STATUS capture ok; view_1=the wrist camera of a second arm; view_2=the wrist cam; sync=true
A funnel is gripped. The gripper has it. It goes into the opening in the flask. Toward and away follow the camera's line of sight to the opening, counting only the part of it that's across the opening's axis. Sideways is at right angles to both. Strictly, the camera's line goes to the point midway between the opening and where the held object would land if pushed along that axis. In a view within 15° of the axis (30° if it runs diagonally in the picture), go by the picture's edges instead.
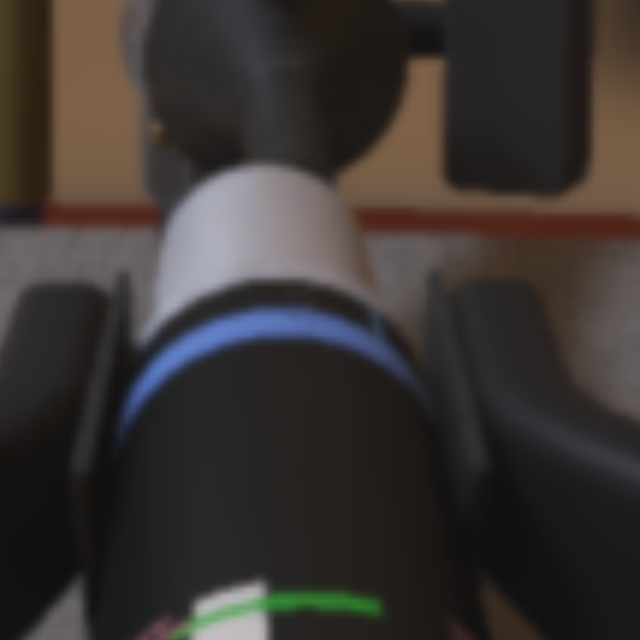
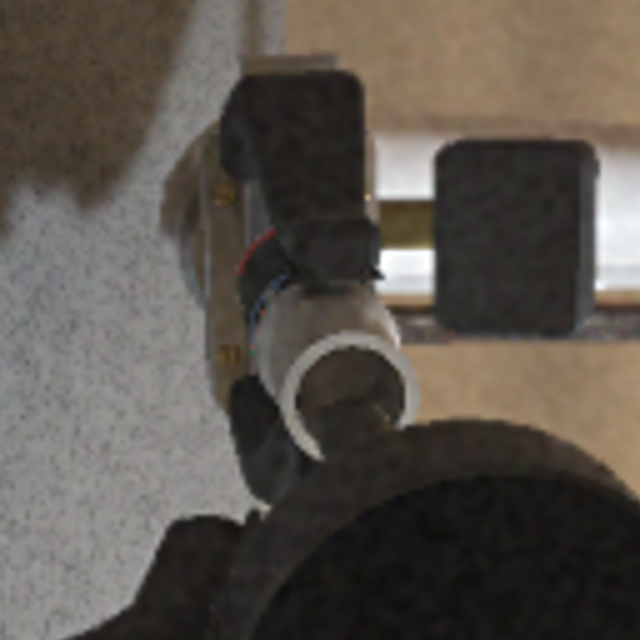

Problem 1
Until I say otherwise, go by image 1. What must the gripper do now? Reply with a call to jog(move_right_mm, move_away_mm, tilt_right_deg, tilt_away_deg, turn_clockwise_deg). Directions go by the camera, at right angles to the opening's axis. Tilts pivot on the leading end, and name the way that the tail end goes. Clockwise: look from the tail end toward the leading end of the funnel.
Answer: jog(-3.5, -3.5, 0, 0, 0)
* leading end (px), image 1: x=293, y=200
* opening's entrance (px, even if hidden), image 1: x=264, y=264
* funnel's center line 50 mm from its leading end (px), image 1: x=277, y=70
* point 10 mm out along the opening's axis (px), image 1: x=261, y=224
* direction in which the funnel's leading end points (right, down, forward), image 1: [0.04, 0.44, -0.90]
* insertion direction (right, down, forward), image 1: [0.04, 0.43, -0.90]
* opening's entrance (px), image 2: x=351, y=399
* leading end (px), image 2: x=353, y=432
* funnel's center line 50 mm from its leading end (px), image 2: x=442, y=623
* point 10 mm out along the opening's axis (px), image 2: x=361, y=422
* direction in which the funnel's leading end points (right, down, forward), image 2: [-0.21, -0.40, 0.89]
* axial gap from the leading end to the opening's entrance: 25.0 mm
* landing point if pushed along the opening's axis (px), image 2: x=327, y=374
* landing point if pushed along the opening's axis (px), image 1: x=306, y=295
